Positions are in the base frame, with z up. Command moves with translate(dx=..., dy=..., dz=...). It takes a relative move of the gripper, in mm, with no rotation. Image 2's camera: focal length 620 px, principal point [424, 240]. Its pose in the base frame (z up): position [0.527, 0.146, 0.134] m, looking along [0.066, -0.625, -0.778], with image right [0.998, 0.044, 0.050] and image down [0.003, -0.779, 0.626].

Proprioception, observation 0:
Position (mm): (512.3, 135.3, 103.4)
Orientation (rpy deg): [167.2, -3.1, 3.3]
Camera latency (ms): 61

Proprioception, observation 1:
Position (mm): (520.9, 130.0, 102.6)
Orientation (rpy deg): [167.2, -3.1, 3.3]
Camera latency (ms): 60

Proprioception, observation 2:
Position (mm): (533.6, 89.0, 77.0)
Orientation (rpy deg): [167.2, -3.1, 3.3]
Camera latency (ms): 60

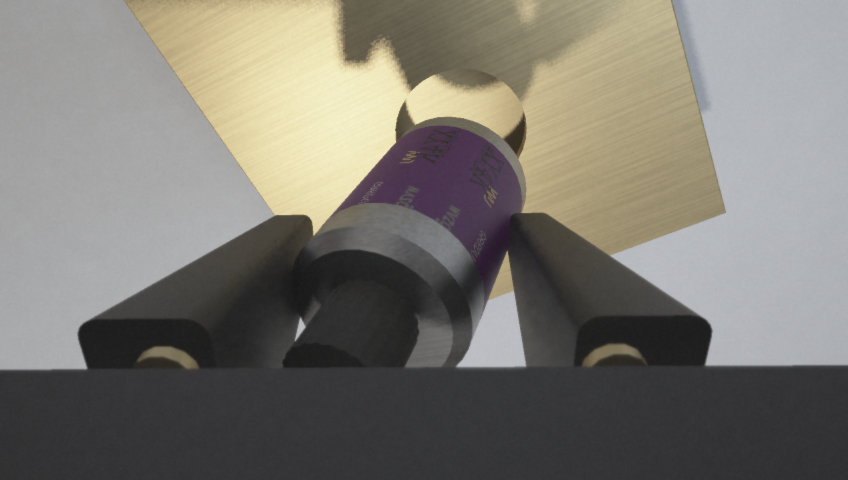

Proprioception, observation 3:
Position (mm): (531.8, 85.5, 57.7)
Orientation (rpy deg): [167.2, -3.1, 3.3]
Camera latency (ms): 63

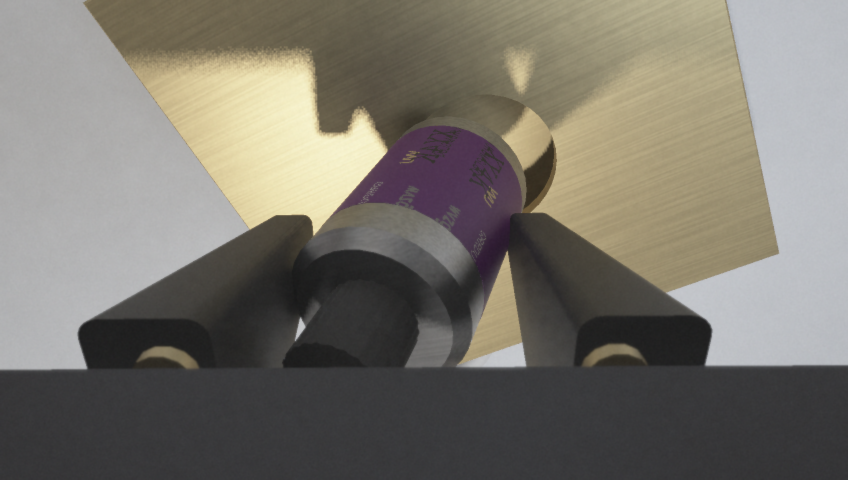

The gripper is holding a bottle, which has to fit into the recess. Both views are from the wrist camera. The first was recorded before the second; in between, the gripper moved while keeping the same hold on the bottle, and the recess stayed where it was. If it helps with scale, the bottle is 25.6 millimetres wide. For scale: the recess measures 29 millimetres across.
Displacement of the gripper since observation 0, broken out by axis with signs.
(19.5, -49.8, -45.7)
